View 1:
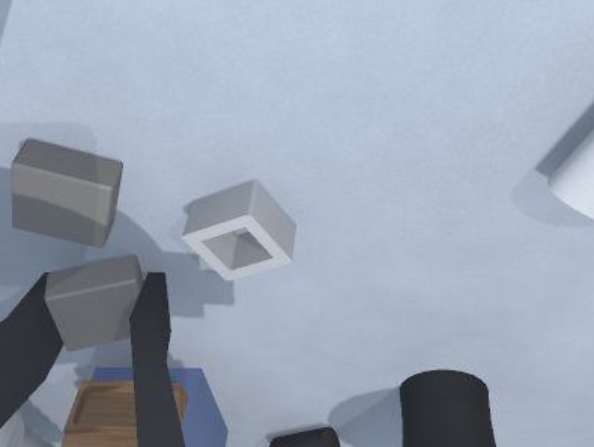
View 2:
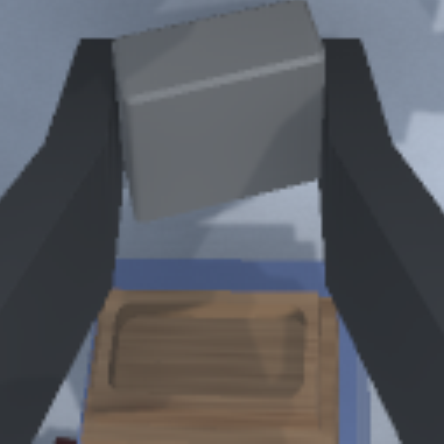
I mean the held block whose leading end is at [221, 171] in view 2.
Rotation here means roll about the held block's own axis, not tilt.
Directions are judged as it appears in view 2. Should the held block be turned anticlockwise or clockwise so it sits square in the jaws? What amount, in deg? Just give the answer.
14° clockwise

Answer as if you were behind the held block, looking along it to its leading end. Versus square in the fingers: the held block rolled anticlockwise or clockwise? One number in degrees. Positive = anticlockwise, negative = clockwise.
14

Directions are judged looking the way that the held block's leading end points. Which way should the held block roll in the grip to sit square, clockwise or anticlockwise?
Clockwise

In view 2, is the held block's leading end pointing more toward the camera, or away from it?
Away

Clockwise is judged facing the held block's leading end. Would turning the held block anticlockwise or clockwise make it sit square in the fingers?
Anticlockwise

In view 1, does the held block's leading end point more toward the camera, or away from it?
Away
